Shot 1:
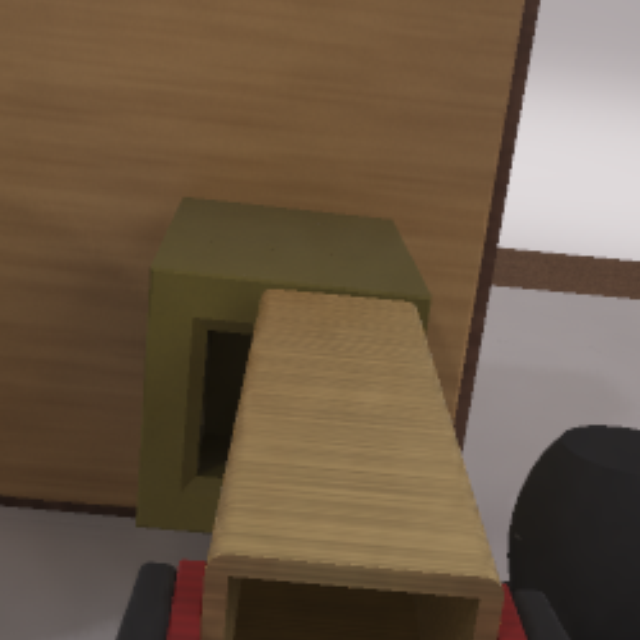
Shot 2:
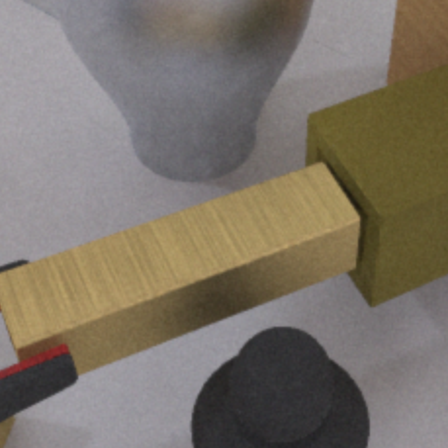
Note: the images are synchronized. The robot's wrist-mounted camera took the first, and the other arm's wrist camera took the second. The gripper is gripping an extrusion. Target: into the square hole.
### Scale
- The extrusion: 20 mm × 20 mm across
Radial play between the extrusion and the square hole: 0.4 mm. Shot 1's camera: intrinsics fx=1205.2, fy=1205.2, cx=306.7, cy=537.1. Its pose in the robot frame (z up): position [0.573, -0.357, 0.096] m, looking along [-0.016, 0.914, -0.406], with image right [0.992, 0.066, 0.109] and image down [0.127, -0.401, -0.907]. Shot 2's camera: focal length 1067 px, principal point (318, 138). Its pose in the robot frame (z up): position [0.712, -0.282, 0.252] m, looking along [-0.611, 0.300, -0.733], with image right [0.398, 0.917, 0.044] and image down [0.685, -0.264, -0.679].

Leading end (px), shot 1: (332, 371)
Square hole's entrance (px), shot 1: (278, 417)
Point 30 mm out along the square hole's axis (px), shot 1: (278, 502)
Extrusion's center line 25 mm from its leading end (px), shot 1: (334, 435)
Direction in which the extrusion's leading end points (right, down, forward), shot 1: [0.01, -0.41, 0.91]
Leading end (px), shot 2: (338, 215)
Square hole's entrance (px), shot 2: (338, 212)
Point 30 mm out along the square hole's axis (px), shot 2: (229, 256)
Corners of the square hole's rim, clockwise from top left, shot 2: (320, 156), (362, 215), (356, 267), (317, 209)
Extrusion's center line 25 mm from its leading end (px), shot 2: (242, 250)
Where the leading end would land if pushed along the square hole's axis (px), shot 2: (353, 209)
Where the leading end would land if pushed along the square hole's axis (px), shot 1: (330, 362)
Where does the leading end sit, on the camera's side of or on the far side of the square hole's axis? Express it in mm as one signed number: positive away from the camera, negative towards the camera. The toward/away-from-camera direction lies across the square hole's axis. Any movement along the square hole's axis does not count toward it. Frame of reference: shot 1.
-7
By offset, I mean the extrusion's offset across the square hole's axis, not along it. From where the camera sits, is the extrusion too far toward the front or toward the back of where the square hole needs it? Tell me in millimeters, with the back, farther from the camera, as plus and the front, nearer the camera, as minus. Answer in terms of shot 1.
-7 mm
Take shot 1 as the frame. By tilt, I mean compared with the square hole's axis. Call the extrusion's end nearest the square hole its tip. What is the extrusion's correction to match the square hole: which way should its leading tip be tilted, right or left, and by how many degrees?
Left, 2 degrees
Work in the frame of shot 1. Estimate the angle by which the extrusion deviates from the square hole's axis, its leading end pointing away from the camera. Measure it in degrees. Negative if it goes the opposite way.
0
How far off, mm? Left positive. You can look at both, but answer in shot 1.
-8 mm
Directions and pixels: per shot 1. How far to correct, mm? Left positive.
8 mm
